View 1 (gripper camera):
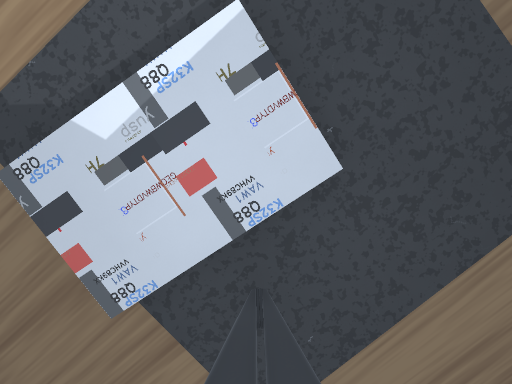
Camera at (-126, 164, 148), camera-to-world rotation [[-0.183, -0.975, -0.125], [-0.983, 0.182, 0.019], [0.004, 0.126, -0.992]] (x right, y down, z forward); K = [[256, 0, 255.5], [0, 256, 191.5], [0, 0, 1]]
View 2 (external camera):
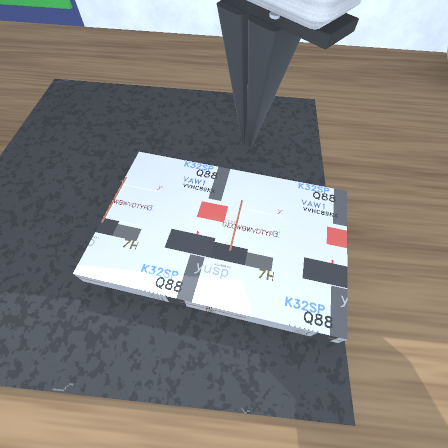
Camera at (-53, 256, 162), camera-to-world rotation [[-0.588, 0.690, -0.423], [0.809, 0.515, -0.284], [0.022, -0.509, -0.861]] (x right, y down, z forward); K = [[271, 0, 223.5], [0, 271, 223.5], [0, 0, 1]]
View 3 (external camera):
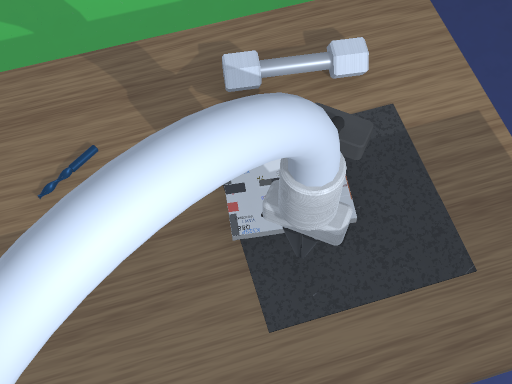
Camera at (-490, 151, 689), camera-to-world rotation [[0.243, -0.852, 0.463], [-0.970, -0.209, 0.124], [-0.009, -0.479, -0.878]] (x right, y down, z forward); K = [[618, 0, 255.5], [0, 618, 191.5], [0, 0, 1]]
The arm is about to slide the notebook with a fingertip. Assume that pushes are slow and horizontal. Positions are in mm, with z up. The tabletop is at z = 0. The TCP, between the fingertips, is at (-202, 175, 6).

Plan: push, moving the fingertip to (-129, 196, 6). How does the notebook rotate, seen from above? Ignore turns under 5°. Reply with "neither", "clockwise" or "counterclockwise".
counterclockwise

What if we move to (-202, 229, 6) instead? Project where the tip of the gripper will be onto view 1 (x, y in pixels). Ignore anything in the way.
(170, 307)

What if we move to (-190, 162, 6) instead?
(277, 267)

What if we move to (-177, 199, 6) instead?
(211, 257)
